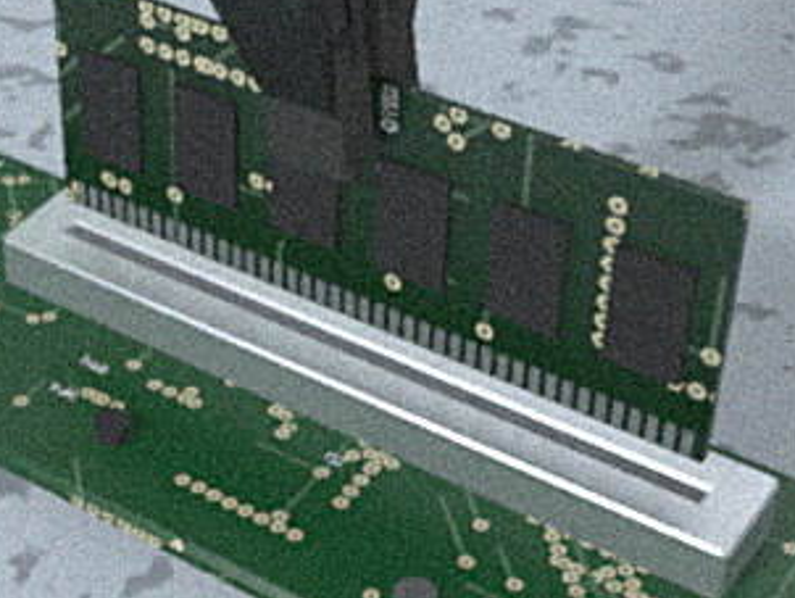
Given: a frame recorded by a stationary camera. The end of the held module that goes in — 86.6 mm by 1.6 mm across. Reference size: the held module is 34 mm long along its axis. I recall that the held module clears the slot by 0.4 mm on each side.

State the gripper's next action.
It's lined up and straight, so push it straight in.

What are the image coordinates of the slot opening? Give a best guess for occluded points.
[356, 347]

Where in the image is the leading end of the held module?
[357, 317]

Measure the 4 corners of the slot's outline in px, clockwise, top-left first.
[71, 233], [82, 224], [697, 483], [687, 496]

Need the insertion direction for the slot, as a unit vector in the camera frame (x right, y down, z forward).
[0.05, 0.82, 0.58]

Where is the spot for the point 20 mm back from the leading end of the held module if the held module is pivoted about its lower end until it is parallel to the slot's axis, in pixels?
[362, 179]

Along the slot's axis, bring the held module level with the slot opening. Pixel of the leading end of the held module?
[356, 346]
